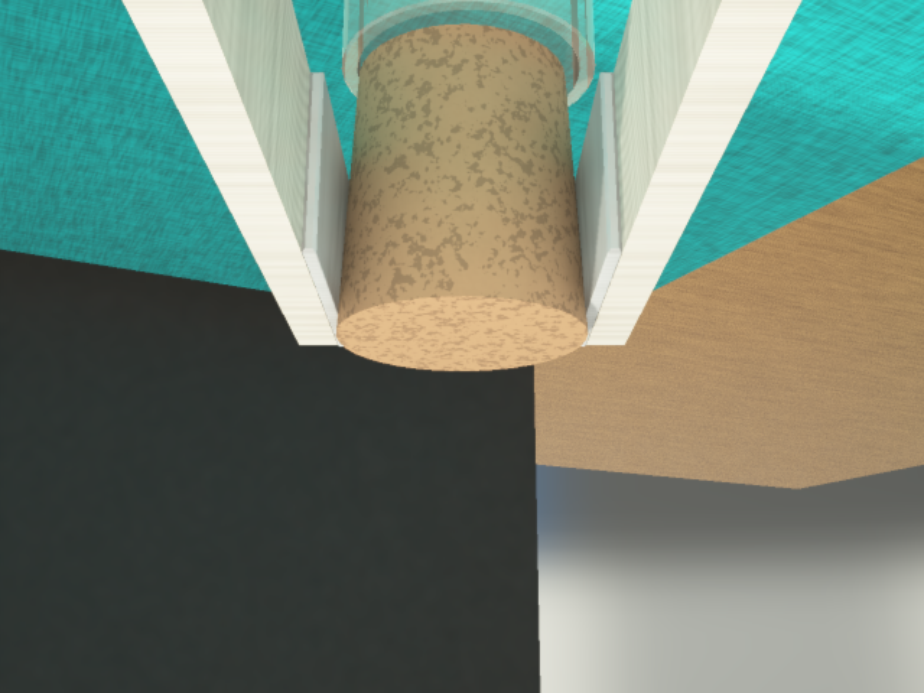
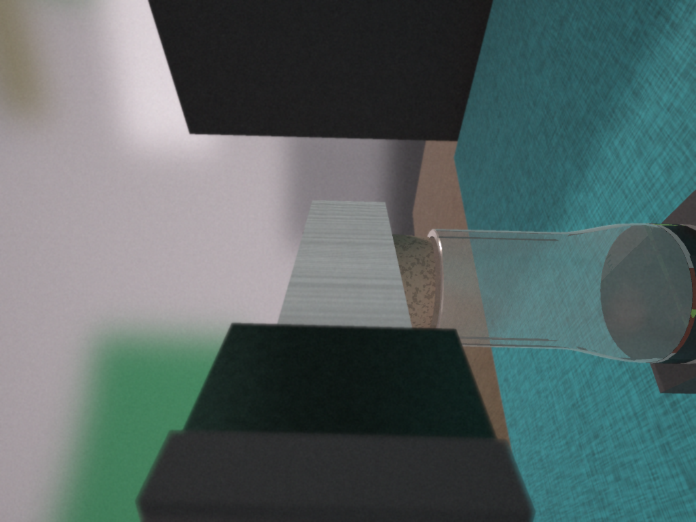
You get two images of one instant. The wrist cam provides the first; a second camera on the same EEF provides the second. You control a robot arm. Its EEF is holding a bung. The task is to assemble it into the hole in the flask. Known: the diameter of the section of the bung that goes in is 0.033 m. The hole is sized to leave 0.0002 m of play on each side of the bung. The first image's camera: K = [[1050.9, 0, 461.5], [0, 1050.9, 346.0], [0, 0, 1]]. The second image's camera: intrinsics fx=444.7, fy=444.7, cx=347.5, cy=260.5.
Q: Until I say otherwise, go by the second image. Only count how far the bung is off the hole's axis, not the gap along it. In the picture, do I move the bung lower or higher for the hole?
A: Move it lower in the picture.
